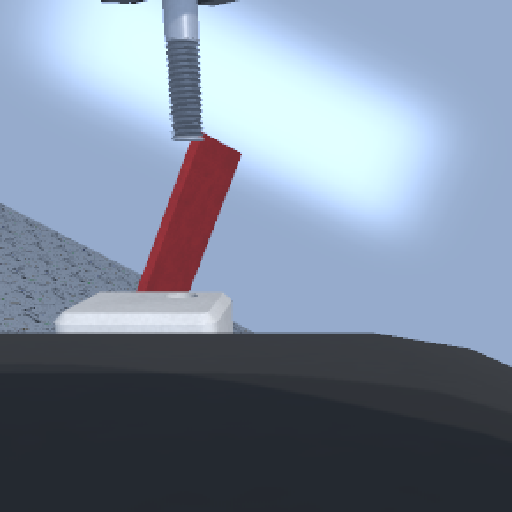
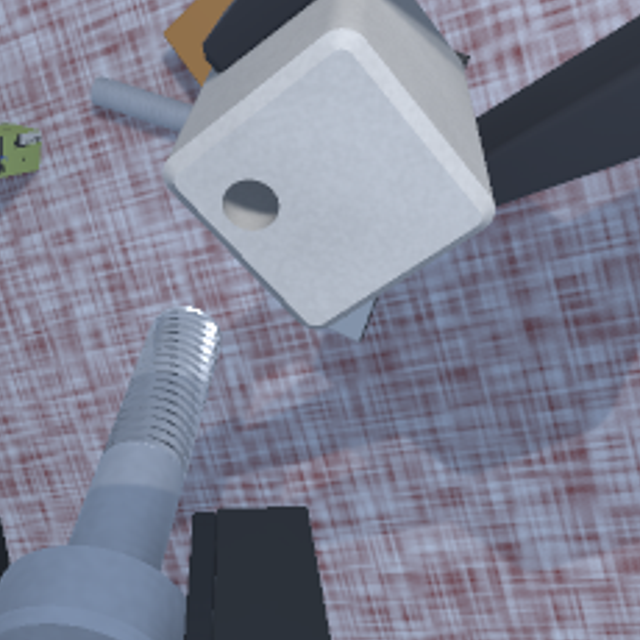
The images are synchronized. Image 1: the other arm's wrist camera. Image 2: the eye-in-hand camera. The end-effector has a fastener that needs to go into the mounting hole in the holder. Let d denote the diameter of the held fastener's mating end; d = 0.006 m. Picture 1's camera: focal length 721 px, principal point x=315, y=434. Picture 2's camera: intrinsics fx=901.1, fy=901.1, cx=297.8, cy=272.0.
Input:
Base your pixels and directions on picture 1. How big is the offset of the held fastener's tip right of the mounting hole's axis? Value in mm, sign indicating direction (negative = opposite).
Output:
2.9

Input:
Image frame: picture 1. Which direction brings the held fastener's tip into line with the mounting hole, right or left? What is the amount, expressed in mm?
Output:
Left, 2.9 mm

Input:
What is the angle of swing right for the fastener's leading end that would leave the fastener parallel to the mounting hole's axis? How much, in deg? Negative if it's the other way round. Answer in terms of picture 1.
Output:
0

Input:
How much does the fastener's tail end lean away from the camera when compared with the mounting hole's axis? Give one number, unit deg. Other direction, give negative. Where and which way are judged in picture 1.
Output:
1

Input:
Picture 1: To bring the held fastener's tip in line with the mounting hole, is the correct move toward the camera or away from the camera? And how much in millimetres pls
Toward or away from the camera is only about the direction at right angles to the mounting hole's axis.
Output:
Away, 0.9 mm
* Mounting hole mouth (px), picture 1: x=181, y=295
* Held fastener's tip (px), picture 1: x=187, y=140
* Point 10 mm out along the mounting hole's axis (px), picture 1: x=177, y=242
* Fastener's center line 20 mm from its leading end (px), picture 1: x=180, y=13
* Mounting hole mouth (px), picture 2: x=250, y=205
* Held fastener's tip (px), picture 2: x=186, y=333
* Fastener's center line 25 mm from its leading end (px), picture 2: x=104, y=587
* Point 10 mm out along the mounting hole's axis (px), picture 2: x=238, y=251
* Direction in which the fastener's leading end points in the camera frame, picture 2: [0.09, -0.54, 0.84]
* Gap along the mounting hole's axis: 27.7 mm
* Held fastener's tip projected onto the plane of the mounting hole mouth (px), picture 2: x=234, y=184
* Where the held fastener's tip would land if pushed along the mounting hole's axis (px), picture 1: x=196, y=295

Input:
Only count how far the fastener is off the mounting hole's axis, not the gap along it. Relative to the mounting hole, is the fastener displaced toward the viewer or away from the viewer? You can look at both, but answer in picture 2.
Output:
Toward the viewer

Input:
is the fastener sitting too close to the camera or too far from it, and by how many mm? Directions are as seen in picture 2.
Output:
too close to the camera, 2.0 mm
